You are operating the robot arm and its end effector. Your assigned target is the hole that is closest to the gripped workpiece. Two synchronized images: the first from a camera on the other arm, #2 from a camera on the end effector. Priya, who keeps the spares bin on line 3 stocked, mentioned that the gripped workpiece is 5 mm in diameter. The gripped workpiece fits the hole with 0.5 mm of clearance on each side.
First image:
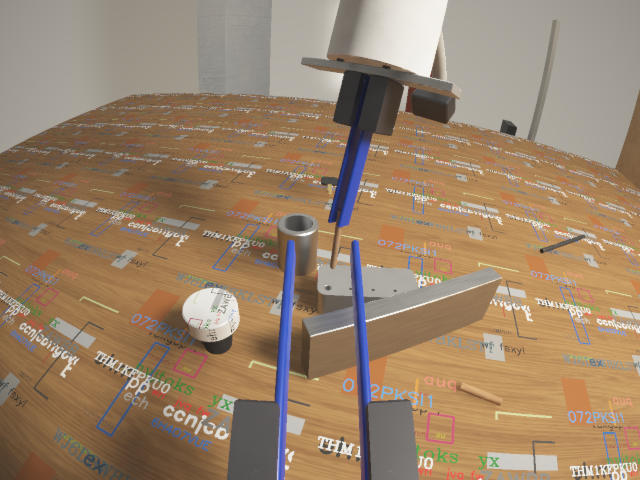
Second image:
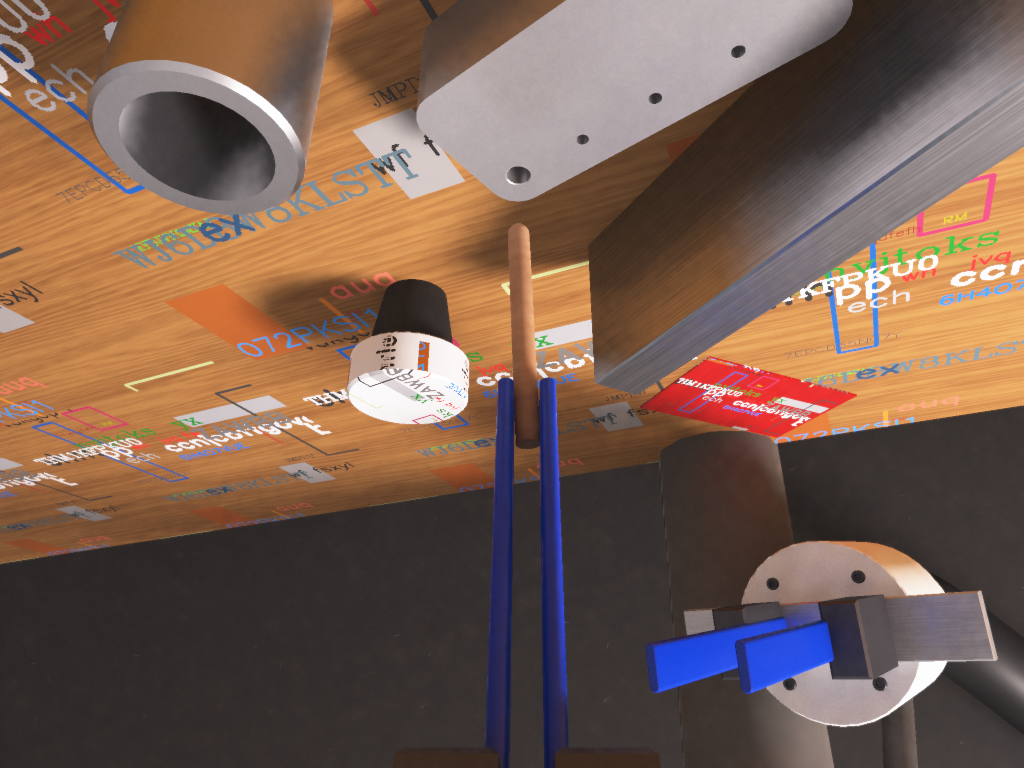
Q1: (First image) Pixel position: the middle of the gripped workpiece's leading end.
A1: [332, 268]
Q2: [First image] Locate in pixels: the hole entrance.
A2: [327, 287]
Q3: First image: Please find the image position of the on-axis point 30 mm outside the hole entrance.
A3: [330, 259]
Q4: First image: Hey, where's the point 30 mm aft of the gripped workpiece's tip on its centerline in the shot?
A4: [337, 238]
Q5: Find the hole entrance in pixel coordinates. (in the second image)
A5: [518, 175]
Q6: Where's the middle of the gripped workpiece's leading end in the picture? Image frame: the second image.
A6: [518, 226]
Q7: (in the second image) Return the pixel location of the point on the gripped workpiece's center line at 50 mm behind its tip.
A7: [527, 421]
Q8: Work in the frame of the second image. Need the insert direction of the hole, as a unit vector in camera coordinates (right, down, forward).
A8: [0.00, -0.89, 0.46]
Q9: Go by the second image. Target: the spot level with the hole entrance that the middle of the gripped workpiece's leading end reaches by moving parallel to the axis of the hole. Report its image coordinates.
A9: [518, 164]
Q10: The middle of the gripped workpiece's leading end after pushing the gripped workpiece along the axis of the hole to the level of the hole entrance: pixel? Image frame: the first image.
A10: [330, 285]
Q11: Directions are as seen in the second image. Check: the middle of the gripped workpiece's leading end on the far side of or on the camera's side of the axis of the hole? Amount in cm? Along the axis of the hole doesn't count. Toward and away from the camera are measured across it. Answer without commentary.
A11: Camera's side, 0.4 cm
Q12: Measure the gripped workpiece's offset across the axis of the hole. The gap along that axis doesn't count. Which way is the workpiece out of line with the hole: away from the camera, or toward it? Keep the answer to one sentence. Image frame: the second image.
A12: It is out of line toward the camera.
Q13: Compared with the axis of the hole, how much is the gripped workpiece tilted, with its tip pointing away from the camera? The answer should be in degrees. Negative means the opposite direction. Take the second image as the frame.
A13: 0
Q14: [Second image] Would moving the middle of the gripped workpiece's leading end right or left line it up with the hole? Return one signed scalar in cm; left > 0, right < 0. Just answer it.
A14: 0.0
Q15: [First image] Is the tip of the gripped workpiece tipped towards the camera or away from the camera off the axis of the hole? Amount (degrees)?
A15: Away, 1 degree
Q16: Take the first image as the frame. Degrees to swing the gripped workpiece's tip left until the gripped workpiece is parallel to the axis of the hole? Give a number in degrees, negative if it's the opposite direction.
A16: -2
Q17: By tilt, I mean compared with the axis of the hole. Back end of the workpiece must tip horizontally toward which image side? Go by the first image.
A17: Left
